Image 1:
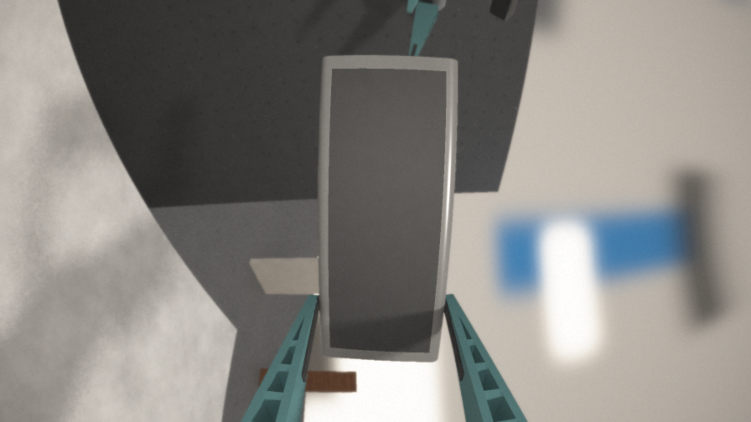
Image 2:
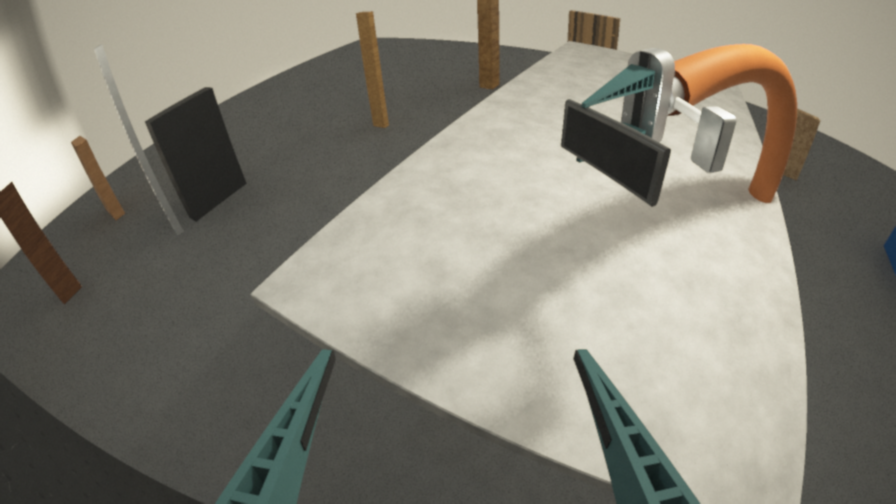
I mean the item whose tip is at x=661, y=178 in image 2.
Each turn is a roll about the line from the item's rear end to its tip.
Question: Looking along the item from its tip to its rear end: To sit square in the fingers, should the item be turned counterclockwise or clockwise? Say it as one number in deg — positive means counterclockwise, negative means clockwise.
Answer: 4
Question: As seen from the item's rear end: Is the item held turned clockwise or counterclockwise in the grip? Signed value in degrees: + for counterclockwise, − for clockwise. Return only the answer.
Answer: 4
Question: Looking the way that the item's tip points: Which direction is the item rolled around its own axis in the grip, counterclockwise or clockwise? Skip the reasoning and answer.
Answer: counterclockwise
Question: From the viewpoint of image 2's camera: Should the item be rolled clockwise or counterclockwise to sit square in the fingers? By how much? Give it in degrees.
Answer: counterclockwise, 4 deg
